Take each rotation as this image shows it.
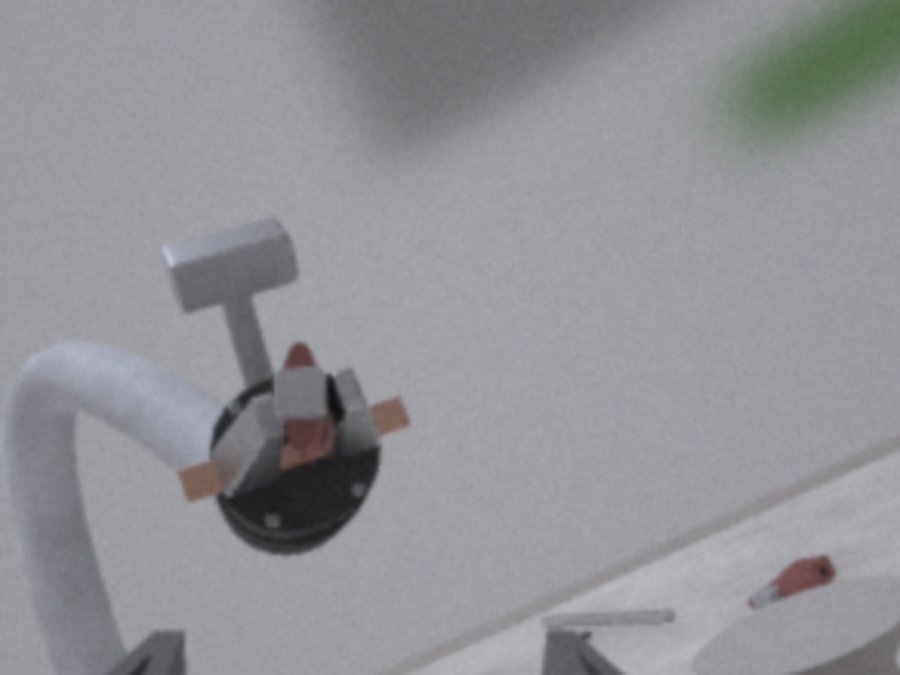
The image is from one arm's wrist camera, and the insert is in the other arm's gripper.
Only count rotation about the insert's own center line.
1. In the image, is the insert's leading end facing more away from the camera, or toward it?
Toward
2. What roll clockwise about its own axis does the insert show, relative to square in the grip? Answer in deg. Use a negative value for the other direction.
+17
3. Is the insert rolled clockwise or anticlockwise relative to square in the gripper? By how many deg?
17 degrees clockwise
